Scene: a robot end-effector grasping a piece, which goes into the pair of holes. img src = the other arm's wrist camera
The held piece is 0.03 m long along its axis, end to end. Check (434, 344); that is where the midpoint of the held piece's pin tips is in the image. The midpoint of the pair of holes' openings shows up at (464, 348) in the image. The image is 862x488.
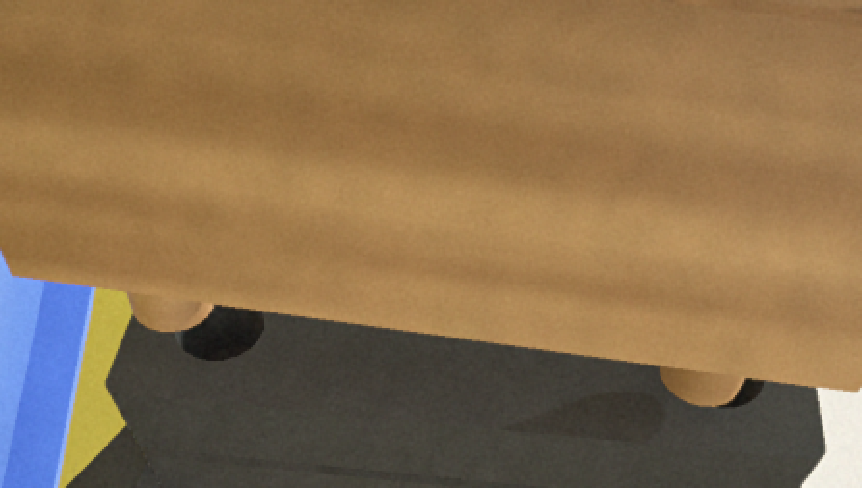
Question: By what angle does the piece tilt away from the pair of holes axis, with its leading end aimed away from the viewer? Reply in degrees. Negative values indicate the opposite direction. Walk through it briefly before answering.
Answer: Leading end at (434, 344)
20 mm back along its center line: (461, 107)
If it were straight, that would be at (436, 119)
The difference has a component of 14.7 px away from the viewer
At about 10.86 px/mm, that's 14.7 / 10.86 = 1.4 mm
Its back end leans asin(1.4 / 20) = 4° that way, so its leading end points toward the viewer
Answer: -4

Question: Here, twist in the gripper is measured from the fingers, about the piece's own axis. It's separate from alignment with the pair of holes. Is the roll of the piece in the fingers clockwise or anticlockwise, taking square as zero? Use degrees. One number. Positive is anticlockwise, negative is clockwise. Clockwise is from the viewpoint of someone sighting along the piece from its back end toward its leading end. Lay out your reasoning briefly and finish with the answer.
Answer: Across its leading end, its midline runs from (136, 303) to (734, 385)
Square in the fingers, that would run from (149, 281) to (736, 411)
So it's rolled about 6° anticlockwise
Answer: 6

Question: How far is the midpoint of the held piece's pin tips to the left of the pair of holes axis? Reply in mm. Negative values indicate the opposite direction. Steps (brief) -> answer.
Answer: Leading end at (434, 344), pair of holes at (464, 348)
Gap along the axis ≈ 2.9 mm
Pushed straight in, it lands at (434, 367)
Its miss has a component of 29.2 px to the left
Scale that way ≈ 12.23 px/mm
Offset = 29.2 / 12.23 = 2.4 mm
Answer: 2.4

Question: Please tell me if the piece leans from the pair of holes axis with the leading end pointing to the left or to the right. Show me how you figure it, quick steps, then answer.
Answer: Leading end at (434, 344)
20 mm back along its center line: (461, 107)
If it were straight, that would be at (436, 119)
The difference has a component of 24.3 px to the right
At about 17.23 px/mm, that's 24.3 / 17.23 = 1.4 mm
Its back end leans asin(1.4 / 20) = 4° that way, so its leading end points to the left
Answer: left

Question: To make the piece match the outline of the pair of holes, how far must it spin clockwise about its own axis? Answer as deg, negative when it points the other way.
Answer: 0

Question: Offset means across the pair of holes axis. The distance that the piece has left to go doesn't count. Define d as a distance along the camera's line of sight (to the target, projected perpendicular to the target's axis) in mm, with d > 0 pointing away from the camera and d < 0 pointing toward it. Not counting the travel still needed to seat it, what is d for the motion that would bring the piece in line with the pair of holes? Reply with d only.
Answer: 2.1

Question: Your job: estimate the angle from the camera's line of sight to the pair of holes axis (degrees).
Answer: 40°

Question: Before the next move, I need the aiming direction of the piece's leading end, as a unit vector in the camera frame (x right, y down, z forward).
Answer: [-0.07, 0.58, 0.81]

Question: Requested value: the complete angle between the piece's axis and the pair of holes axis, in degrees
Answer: 6°
